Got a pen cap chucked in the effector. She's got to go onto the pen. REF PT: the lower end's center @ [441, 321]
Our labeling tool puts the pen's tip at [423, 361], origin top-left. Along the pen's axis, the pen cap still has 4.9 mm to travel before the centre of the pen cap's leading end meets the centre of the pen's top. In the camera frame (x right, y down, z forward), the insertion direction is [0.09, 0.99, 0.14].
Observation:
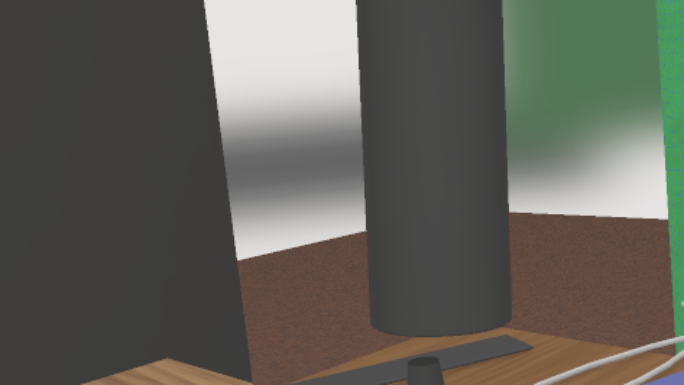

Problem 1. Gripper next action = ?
Swing the pen cap's tail end 3 degrees left and 3 degrees to the near side, pivoting on its lower end. Shift the pen cap 3 mm left and 1 mm to the near side. Then guide it straight on.
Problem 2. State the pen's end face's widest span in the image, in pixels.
31 px
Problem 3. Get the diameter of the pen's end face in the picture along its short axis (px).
9 px
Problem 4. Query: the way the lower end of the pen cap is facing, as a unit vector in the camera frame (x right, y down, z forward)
[0.03, 1.00, 0.09]
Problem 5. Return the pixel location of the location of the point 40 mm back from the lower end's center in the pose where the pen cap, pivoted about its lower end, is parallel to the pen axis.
[412, 14]
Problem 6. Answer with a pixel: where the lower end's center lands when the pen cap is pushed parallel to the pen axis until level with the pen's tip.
[444, 357]
